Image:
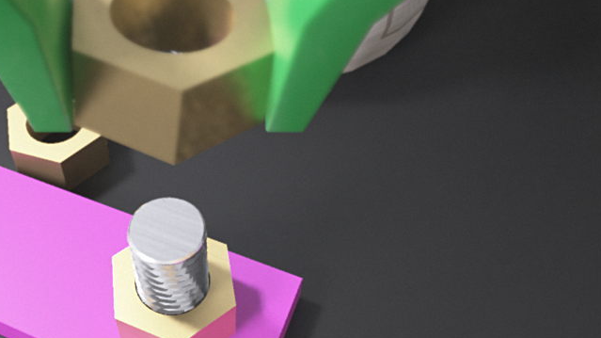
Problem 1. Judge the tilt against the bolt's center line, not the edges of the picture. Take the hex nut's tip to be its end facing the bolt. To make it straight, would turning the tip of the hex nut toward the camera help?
No
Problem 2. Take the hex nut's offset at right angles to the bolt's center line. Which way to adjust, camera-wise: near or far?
Far.
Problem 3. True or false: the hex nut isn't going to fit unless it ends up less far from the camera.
False
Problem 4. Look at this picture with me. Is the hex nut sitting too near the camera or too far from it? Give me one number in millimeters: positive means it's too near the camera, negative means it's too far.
+6.1 mm
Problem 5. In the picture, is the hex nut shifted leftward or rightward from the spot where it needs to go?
It's shifted rightward.
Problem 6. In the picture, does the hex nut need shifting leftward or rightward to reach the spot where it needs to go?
It needs shifting leftward.
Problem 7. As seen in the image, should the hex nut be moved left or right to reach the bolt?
Left
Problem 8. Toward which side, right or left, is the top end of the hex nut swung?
right
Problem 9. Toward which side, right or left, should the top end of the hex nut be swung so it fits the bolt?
left
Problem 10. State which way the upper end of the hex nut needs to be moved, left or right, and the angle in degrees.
Left, 7 degrees
